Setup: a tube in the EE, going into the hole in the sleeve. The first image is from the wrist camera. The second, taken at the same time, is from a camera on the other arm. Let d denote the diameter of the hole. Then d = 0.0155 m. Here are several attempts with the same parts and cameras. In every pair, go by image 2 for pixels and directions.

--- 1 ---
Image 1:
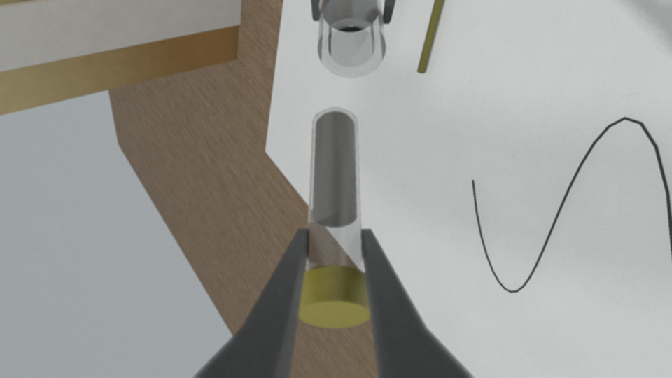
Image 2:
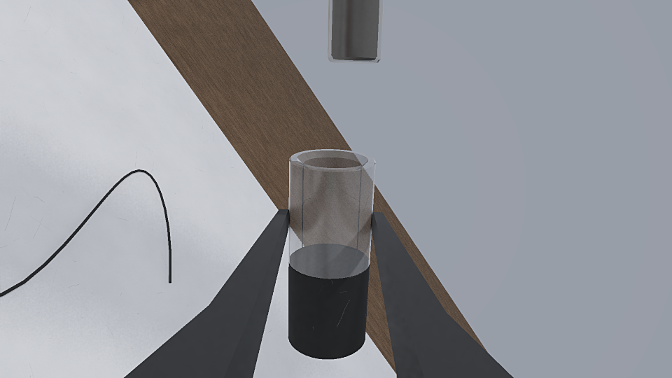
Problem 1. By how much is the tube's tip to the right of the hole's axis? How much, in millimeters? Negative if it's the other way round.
4.7
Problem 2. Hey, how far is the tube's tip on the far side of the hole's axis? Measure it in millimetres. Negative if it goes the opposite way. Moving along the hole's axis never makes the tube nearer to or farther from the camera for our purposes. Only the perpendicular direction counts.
10.2
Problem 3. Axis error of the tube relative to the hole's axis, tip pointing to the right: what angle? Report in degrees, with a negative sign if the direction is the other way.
0.5
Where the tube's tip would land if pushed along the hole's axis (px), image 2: (350, 150)
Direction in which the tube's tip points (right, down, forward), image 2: [-0.03, 0.98, 0.21]

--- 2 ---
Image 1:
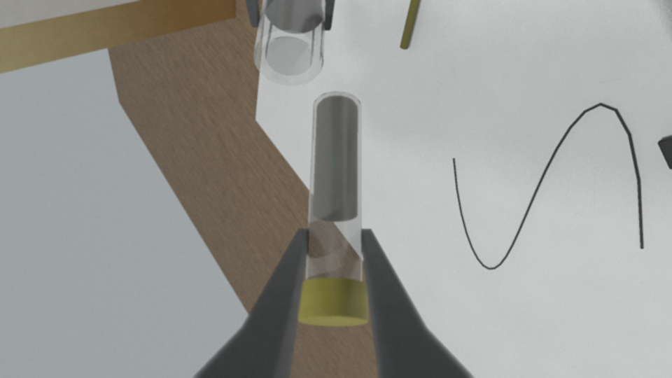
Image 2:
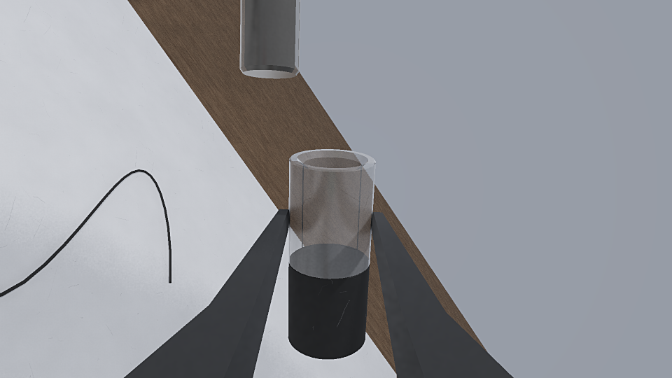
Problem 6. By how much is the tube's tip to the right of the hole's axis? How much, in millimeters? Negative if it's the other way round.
-16.0
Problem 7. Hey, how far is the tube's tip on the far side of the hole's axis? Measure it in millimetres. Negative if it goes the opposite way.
-1.1
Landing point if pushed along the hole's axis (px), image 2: (270, 158)
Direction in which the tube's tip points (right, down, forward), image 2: [-0.02, 1.00, 0.07]

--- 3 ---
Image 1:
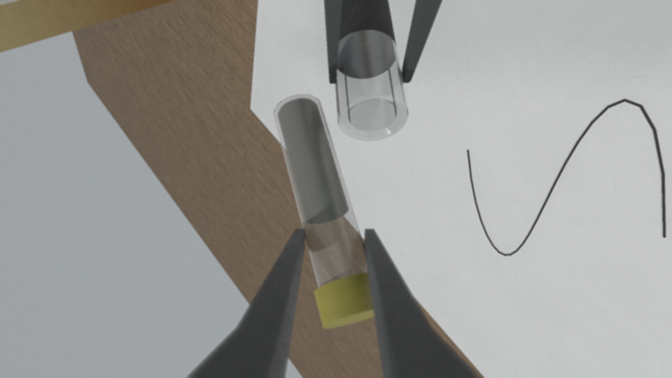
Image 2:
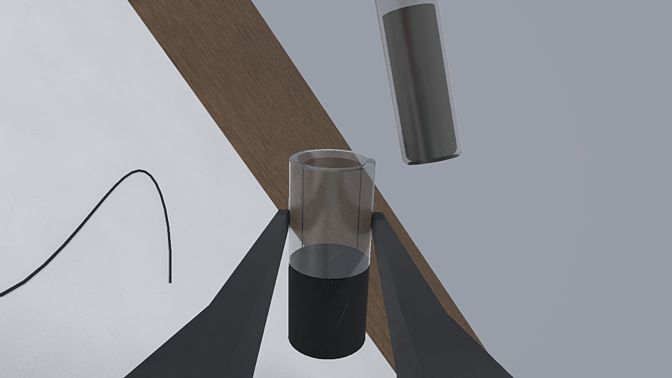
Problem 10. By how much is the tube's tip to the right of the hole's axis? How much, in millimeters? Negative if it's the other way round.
24.8
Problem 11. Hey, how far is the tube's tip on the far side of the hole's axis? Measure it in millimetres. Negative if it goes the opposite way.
-7.5
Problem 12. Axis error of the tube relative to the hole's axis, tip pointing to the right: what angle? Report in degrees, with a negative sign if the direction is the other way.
13.6
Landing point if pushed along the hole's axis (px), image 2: (431, 172)
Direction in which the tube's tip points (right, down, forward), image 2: [0.19, 0.97, 0.13]

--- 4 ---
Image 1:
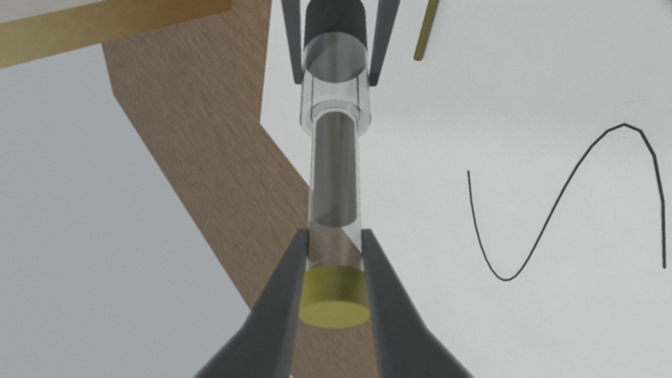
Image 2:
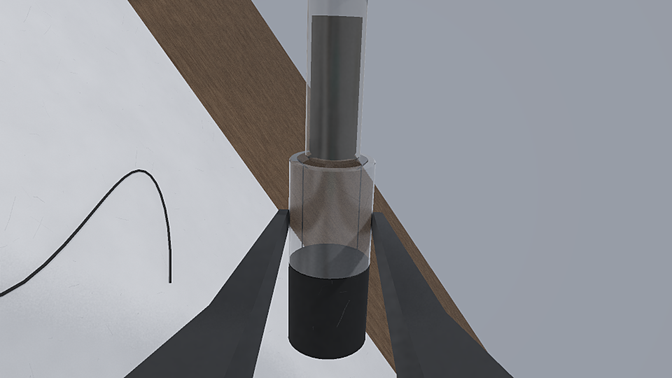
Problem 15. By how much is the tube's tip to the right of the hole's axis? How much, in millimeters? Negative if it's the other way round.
0.0
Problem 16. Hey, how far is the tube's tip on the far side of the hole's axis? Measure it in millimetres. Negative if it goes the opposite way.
0.0
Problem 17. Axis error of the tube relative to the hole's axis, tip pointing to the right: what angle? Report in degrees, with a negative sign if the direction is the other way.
0.0
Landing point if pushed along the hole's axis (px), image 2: (332, 158)
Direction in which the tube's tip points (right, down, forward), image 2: [-0.03, 0.95, 0.31]
